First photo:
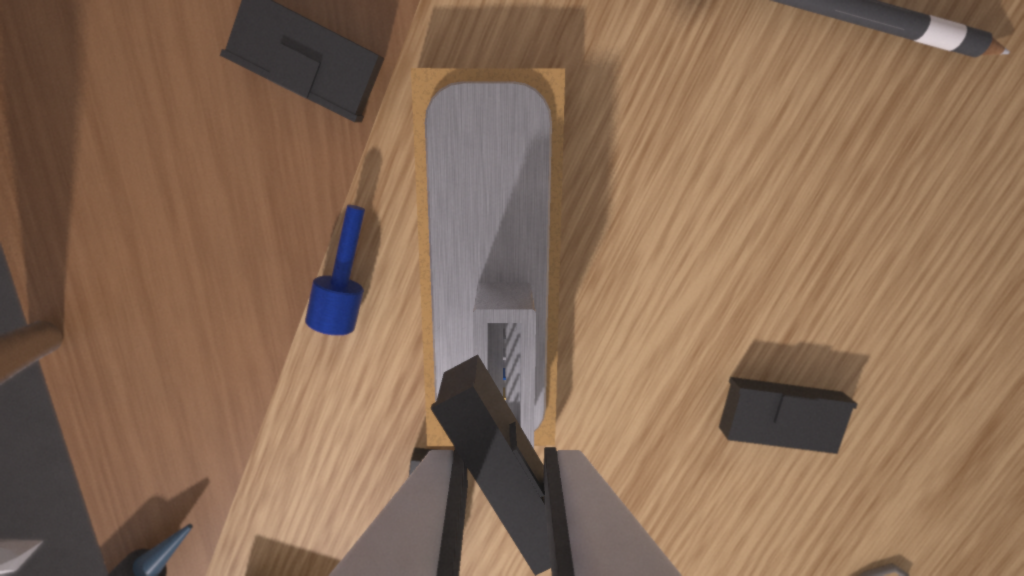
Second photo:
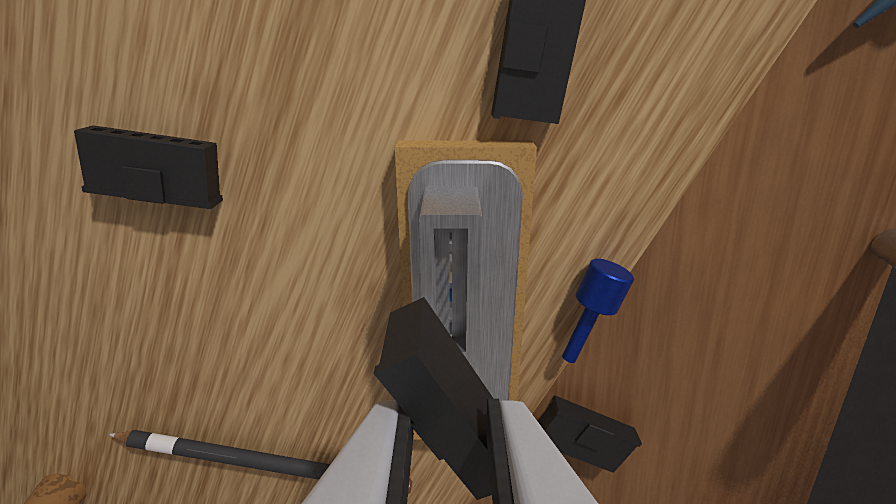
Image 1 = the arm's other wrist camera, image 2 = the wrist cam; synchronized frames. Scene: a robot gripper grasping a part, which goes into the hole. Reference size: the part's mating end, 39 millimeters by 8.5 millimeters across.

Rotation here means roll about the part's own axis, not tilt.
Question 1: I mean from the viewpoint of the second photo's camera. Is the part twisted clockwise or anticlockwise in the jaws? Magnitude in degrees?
29 degrees anticlockwise

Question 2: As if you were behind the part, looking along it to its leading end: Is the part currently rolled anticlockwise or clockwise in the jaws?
anticlockwise

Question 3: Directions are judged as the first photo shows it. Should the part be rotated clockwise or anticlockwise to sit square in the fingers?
clockwise
